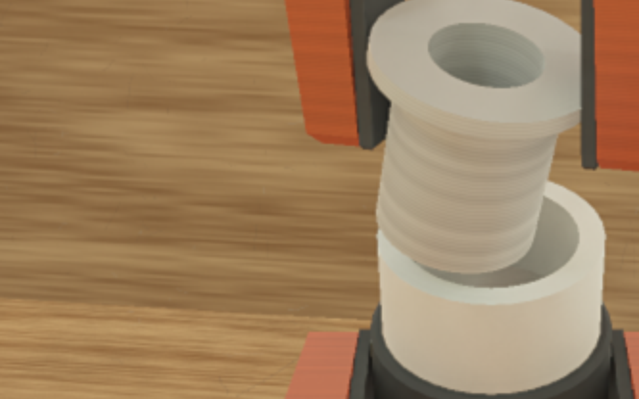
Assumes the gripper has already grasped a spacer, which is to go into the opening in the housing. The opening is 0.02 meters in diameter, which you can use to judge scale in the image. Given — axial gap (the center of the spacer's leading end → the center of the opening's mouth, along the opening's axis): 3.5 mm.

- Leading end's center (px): [455, 221]
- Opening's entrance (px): [491, 234]
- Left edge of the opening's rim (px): [403, 235]
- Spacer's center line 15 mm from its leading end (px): [476, 108]
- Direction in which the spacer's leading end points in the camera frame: [-0.16, 0.73, 0.67]
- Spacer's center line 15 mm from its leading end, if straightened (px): [453, 102]
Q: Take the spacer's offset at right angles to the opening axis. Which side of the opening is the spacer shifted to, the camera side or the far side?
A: The camera side, 2.3 mm.
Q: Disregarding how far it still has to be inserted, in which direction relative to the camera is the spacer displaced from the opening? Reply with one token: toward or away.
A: toward
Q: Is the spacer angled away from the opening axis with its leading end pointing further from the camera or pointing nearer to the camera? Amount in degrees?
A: Further, 3°
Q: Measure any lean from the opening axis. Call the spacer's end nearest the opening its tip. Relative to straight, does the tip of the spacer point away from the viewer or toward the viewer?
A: away
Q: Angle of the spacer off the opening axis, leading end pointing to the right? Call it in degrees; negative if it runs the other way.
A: -9
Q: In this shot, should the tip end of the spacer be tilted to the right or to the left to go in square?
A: It should be tilted to the right.
